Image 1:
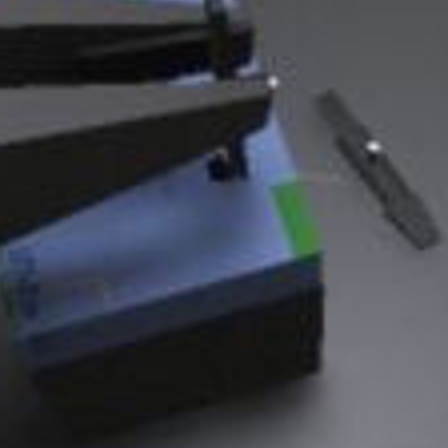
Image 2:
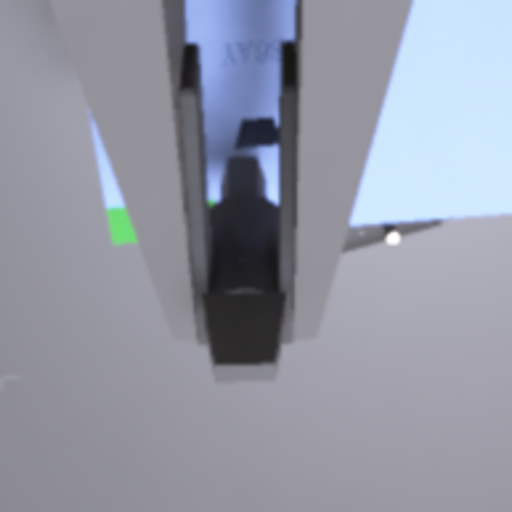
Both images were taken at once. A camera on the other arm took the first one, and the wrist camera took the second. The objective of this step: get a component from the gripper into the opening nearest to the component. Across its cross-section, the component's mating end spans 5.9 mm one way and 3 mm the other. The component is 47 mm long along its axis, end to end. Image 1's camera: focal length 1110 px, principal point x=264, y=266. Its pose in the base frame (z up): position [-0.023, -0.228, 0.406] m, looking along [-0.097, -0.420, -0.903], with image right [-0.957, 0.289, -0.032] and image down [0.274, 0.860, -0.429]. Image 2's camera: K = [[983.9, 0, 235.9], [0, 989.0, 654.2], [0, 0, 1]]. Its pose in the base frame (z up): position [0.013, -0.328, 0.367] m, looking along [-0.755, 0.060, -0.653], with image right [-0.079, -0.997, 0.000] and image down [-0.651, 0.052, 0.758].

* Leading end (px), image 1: x=237, y=167
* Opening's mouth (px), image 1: x=217, y=168
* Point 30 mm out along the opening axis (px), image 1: x=203, y=68
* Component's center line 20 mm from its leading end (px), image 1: x=228, y=103
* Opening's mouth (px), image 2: x=258, y=132
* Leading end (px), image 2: x=243, y=168
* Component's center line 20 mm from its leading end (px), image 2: x=244, y=242
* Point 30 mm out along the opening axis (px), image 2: x=262, y=249
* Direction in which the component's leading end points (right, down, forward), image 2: [0.00, -0.75, 0.66]
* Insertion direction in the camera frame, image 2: [0.00, -0.76, 0.65]
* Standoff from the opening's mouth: 2.2 mm
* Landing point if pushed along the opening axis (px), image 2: x=243, y=160
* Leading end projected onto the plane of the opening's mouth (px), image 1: x=237, y=174

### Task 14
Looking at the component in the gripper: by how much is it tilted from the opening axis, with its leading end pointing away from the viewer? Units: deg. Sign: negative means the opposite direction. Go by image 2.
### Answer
1

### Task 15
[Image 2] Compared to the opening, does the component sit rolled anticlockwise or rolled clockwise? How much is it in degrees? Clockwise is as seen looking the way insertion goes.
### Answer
3° clockwise

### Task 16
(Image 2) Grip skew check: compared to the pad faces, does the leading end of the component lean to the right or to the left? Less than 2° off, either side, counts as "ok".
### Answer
ok

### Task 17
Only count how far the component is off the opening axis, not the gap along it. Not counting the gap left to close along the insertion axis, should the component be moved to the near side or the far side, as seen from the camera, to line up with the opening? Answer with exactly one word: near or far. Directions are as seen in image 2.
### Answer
near

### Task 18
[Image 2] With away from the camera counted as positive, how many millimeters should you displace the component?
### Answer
-3.3 mm

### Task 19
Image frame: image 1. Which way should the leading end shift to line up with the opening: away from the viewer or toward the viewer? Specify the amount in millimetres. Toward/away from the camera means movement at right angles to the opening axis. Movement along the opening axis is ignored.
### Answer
1.6 mm away

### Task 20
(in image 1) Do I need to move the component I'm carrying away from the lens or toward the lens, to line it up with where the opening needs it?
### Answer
I need to move it away from the lens.
